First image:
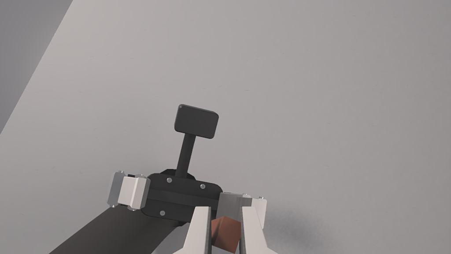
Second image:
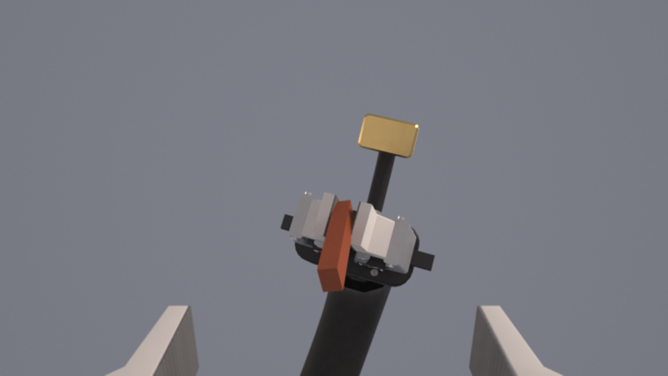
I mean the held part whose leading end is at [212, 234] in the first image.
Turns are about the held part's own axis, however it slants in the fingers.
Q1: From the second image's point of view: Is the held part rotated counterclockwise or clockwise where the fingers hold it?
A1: Counterclockwise
